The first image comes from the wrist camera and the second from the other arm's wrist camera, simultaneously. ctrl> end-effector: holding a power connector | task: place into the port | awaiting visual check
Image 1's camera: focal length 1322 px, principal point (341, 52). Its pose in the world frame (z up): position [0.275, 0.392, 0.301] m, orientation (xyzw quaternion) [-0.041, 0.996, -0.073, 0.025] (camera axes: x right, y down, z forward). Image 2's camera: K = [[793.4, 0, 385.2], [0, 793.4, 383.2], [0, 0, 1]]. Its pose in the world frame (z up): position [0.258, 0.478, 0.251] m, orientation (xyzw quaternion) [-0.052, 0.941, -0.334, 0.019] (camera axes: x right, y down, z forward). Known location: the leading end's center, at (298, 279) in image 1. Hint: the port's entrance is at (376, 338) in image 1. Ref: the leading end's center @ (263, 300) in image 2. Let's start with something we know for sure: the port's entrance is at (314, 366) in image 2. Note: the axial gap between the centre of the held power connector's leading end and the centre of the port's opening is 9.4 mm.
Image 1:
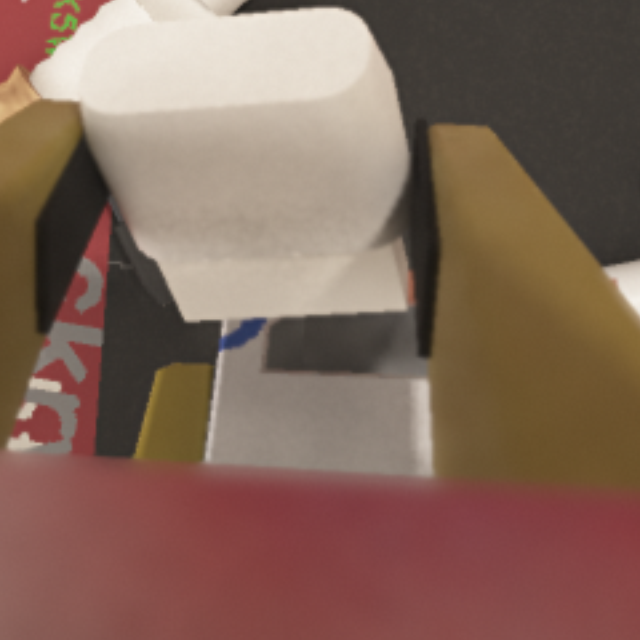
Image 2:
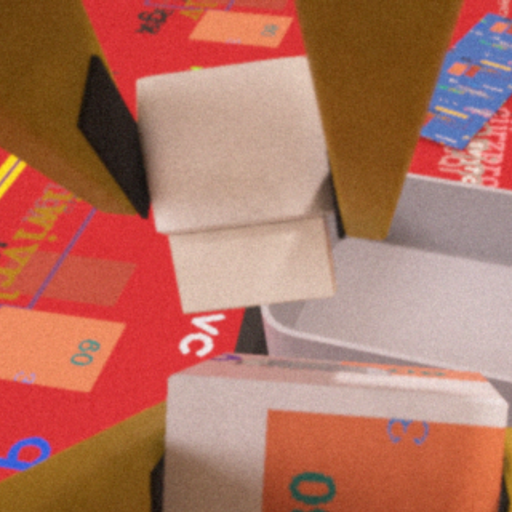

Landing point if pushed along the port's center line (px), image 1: (297, 340)
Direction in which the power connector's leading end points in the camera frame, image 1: [0.17, 0.68, 0.71]
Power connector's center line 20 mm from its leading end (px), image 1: (255, 153)
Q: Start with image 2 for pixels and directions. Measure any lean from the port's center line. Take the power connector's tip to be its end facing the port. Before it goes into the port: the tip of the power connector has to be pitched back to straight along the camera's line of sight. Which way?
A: Toward the lens
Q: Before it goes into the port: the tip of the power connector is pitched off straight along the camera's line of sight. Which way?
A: Away from the lens
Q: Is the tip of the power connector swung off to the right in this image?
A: Yes.
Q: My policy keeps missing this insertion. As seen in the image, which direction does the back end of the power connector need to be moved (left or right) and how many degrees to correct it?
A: Right, 12 degrees
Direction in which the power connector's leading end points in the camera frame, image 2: [0.12, 0.96, 0.27]
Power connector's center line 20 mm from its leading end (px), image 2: (241, 162)
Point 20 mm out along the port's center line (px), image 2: (323, 233)
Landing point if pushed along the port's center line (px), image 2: (260, 362)
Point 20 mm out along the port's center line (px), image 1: (385, 201)
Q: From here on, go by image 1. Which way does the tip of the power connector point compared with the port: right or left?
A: Right
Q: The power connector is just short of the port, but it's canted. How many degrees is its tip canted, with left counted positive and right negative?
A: -11°
